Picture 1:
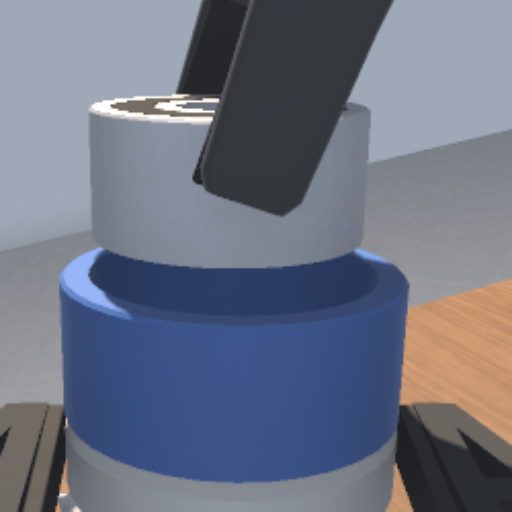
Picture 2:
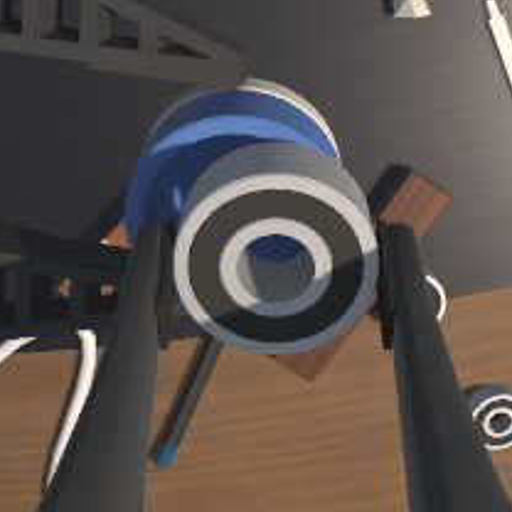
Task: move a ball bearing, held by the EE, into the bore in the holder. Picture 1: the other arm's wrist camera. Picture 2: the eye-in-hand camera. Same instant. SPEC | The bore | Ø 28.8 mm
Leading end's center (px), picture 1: (226, 232)
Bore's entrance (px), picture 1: (232, 270)
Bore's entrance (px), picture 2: (236, 222)
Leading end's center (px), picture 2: (275, 230)
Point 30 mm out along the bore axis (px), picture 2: (226, 318)
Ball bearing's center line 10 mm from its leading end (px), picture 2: (275, 259)
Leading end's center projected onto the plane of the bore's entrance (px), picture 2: (275, 224)
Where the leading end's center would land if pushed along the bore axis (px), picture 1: (226, 255)
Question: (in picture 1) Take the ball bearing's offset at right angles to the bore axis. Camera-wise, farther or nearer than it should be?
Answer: Farther
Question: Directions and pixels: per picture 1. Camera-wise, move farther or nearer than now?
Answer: Nearer
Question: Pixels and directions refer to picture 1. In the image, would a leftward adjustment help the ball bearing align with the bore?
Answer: No
